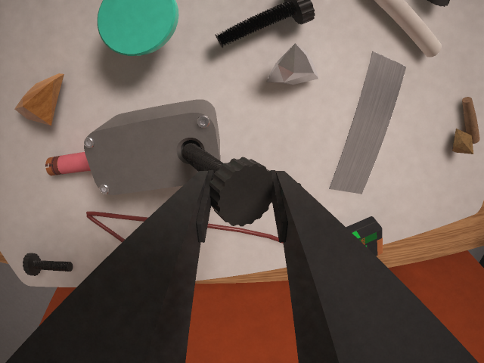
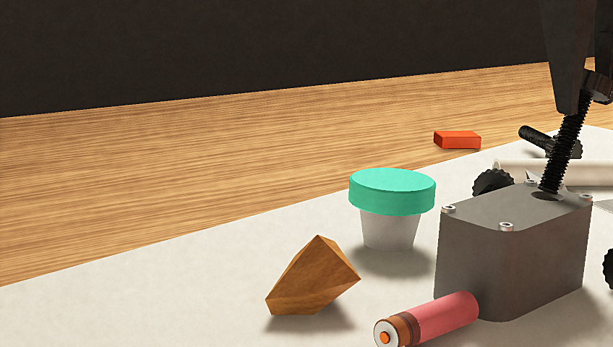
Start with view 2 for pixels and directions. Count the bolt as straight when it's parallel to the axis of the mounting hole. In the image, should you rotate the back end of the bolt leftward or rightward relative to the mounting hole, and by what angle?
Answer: Leftward, 13°

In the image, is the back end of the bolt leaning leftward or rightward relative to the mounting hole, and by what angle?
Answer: Rightward, 13°

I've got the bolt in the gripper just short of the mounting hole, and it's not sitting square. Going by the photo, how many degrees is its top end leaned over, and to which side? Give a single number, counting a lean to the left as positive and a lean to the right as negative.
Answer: -13°

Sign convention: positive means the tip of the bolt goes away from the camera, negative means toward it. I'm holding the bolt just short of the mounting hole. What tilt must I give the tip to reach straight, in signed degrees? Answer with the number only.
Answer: 23

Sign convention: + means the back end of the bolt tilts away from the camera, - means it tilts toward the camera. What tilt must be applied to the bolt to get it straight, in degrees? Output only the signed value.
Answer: -23

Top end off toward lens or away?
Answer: away
